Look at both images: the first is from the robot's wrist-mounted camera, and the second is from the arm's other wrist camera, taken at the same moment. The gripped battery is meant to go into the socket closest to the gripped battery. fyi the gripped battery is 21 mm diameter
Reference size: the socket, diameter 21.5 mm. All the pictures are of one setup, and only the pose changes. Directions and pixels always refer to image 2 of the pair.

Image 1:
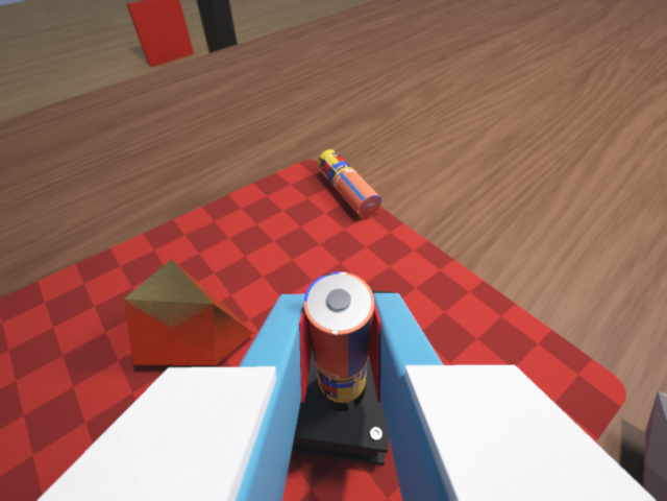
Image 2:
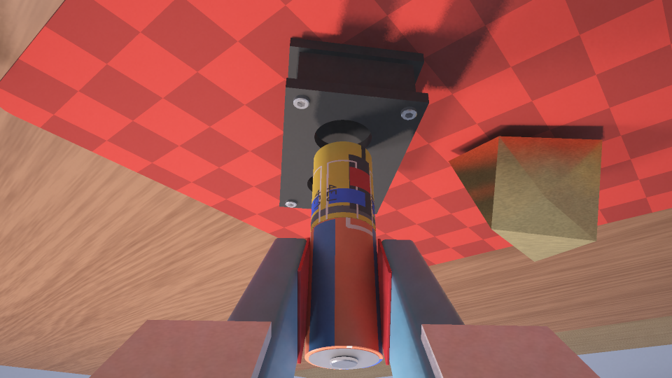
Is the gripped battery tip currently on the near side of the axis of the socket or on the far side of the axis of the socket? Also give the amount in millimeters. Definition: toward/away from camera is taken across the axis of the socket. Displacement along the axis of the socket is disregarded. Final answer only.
Near side, 0.1 mm
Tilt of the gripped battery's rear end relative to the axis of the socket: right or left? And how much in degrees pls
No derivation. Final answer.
Right, 1°
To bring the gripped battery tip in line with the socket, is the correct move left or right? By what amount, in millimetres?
0.0 mm
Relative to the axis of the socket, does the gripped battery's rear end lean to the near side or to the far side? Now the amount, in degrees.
Near side, 6°
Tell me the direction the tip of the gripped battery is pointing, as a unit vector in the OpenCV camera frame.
[0.01, -0.80, 0.60]

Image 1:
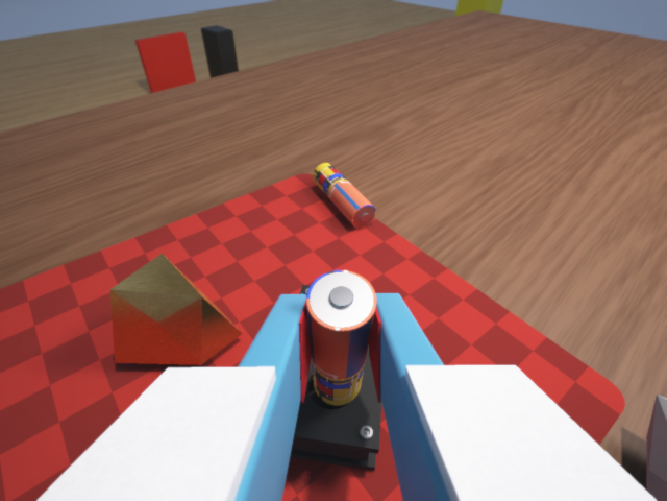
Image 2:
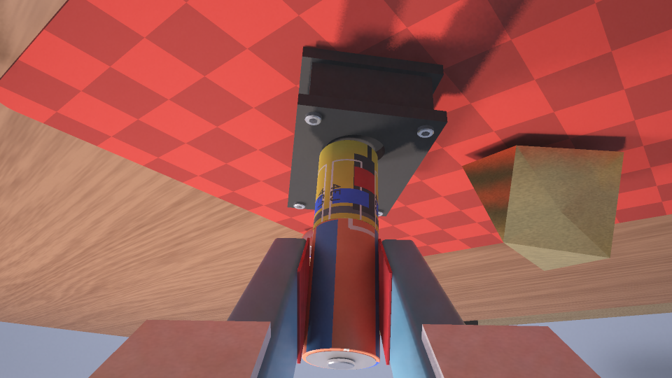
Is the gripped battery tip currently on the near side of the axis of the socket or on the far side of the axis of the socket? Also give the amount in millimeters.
Far side, 0.7 mm
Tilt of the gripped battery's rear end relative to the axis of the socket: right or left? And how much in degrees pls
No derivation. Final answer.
0°
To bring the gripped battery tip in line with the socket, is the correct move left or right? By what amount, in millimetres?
Right, 2.4 mm
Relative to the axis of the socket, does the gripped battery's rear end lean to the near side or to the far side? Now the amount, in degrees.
Near side, 10°
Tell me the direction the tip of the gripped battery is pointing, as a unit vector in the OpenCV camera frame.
[0.05, -0.81, 0.58]

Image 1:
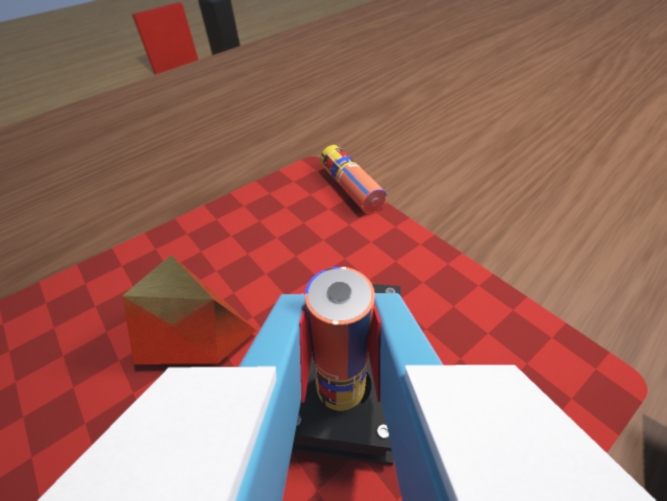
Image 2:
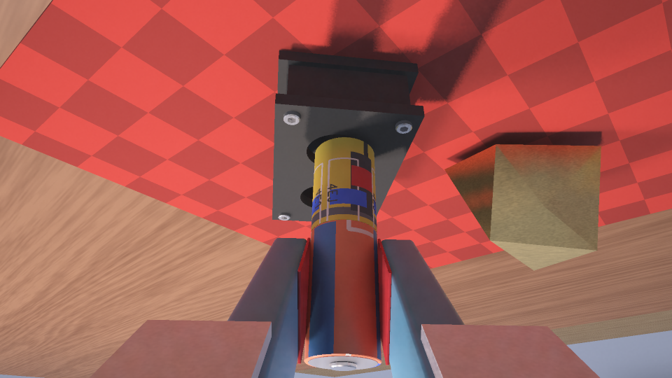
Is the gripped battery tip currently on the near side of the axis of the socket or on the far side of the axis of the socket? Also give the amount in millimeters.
Near side, 2.0 mm
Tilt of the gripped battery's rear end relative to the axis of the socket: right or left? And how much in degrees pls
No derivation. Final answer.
Left, 1°
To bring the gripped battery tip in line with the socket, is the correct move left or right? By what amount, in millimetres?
Left, 3.0 mm
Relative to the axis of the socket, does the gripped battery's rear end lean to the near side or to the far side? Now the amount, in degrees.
Near side, 2°
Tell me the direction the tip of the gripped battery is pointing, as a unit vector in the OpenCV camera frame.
[0.02, -0.85, 0.53]
